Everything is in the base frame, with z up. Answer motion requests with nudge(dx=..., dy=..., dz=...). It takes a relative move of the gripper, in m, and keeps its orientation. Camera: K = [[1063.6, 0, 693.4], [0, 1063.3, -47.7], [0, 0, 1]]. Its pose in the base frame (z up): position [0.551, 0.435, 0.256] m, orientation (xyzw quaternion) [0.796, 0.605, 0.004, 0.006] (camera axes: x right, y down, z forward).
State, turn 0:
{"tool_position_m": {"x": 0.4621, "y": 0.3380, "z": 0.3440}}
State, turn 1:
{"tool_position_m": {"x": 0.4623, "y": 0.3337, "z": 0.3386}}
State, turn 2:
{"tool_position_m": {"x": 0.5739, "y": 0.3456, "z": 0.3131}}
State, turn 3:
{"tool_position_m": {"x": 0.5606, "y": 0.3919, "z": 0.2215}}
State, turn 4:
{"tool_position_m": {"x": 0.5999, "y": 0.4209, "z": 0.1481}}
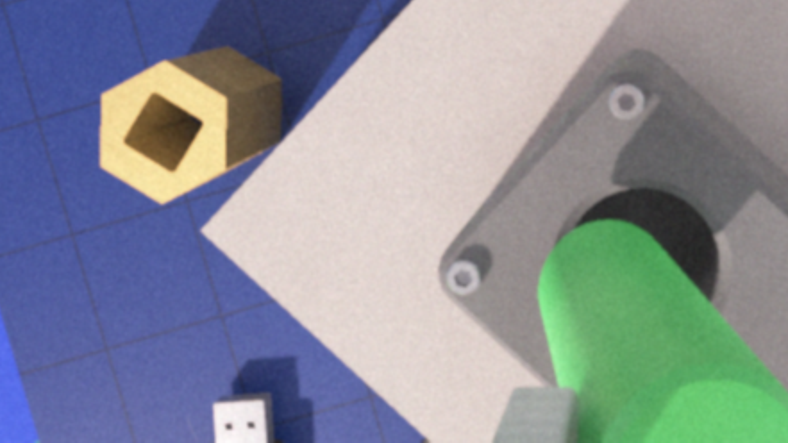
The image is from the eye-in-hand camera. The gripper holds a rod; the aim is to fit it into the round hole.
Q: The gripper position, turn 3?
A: {"x": 0.5606, "y": 0.3919, "z": 0.2215}
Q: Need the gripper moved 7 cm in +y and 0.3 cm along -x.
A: nudge(dx=-0.0030, dy=0.0700, dz=0.0000)
